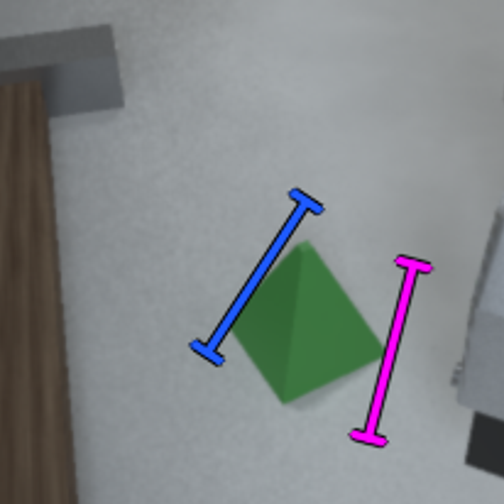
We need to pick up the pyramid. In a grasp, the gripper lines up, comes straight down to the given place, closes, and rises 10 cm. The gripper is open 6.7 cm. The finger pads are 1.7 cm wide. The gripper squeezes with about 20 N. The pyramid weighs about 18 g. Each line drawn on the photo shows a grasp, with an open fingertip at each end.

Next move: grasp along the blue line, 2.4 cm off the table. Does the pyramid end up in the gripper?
No
